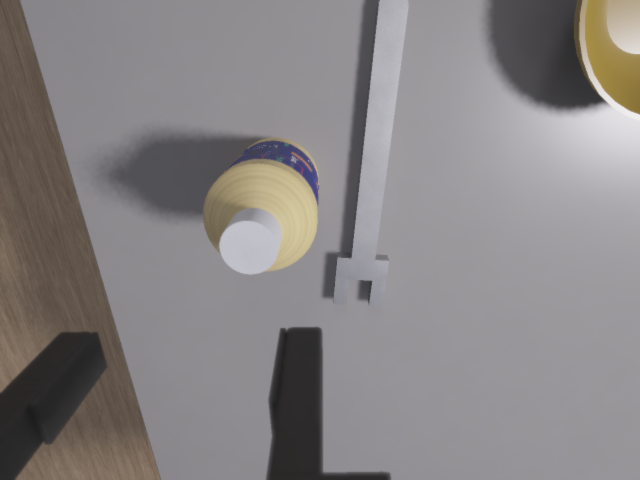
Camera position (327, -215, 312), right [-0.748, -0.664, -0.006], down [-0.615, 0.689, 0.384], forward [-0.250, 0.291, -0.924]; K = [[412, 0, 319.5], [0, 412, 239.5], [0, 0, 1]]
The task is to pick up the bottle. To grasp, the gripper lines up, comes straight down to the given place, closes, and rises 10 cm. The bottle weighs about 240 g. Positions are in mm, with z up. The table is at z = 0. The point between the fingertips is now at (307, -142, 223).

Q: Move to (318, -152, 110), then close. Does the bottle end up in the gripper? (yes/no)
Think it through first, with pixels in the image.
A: Open fingertips: (205, 185) and (298, 183)
Their height above the table: 110 mm
Way in: clear.
Between the pads: nothing. They close 6 mm short of it.
Answer: no

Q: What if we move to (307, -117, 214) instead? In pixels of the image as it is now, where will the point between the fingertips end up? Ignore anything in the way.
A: (152, 380)

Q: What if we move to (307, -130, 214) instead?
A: (178, 355)

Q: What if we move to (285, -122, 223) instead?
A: (215, 431)

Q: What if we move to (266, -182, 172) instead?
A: (385, 258)
